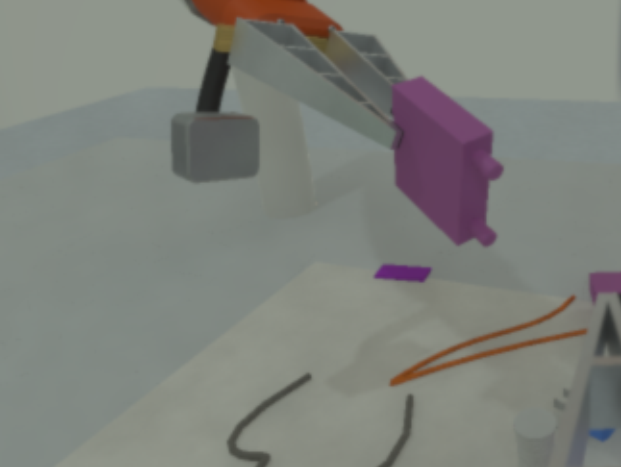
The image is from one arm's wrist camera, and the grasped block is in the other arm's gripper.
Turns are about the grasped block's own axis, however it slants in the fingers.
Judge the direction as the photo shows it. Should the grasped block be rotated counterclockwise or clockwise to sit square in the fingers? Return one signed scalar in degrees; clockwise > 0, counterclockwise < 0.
21
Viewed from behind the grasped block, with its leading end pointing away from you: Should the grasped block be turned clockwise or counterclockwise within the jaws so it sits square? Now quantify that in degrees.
counterclockwise, 21°
